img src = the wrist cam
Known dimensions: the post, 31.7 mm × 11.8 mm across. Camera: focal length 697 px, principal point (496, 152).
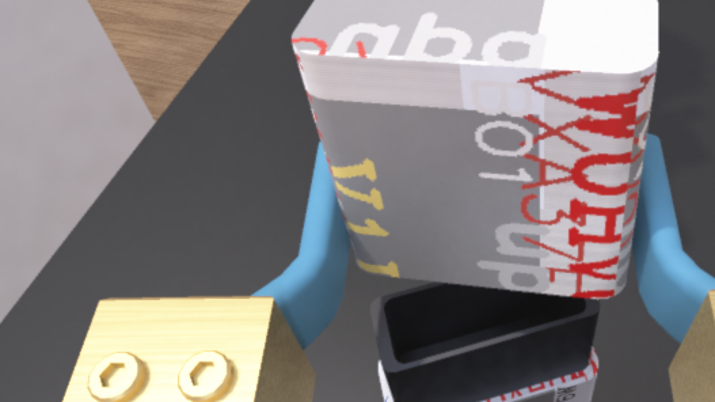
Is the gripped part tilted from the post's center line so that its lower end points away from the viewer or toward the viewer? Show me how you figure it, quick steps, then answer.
If it were straight, the gripped part would be seen about 34° from end-on
It's seen about 40° from end-on
Its top leans 40 - 34 = 6° away from the viewer, so its lower end points toward the viewer
So: toward

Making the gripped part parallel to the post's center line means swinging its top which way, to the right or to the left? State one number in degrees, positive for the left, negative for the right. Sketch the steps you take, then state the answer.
Lower end at (493, 240)
30 mm back along its center line: (479, 55)
If it were straight, that would be at (487, 73)
The difference has a component of 7.0 px to the left
At about 9.76 px/mm, that's 7.0 / 9.76 = 0.7 mm
Its top leans asin(0.7 / 30) = 1° that way, so its lower end points to the right
So: -1

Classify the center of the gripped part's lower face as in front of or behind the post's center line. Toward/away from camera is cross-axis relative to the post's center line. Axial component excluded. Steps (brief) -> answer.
Lower end at (493, 240), post at (485, 305)
Gap along the axis ≈ 11.6 mm
Pushed straight on, it lands at (494, 285)
Its miss has a component of 20.2 px away from the viewer
Scale that way ≈ 6.16 px/mm
Offset = 20.2 / 6.16 = 3.3 mm
So: behind

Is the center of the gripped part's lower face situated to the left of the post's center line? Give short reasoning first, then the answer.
Lower end at (493, 240), post at (485, 305)
Gap along the axis ≈ 11.6 mm
Pushed straight on, it lands at (494, 285)
Its miss has a component of 10.5 px to the right
Scale that way ≈ 6.92 px/mm
Offset = 10.5 / 6.92 = 1.5 mm
So: no

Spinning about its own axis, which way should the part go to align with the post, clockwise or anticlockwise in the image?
It should go anticlockwise.

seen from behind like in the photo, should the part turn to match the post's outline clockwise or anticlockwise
anticlockwise

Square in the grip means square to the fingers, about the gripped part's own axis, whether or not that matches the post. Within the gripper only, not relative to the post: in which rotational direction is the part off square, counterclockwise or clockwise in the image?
Clockwise

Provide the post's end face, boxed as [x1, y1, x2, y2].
[368, 244, 604, 375]

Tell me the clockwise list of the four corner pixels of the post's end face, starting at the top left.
(368, 300), (574, 244), (604, 311), (383, 375)

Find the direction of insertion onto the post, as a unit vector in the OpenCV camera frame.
[0.02, 0.66, 0.75]

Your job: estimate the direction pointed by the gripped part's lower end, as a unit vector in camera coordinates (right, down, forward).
[0.04, 0.73, 0.69]

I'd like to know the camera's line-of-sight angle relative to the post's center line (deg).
29°

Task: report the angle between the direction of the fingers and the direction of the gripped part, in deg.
99°
